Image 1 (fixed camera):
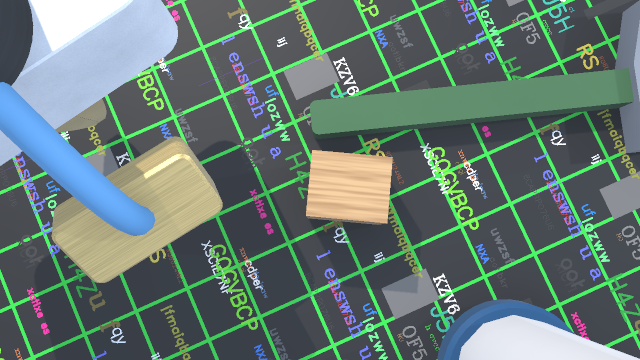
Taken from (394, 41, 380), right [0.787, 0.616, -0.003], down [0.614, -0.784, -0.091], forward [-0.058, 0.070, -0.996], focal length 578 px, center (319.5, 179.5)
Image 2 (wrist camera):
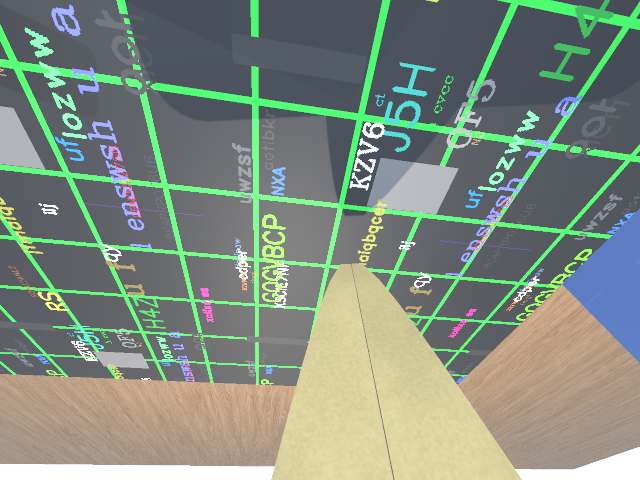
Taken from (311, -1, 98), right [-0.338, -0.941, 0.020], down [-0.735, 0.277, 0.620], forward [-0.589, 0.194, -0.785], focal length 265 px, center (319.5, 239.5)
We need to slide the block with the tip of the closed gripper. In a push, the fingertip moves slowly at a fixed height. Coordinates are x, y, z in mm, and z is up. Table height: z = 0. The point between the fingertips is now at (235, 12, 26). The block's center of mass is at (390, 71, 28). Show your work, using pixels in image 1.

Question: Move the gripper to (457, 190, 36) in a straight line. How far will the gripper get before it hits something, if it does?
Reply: Path of the gripper's tip: (93, 111) to (557, 102)
Height above the table: 26 mm to 36 mm
Nothing is in the way.
Answer: All the way
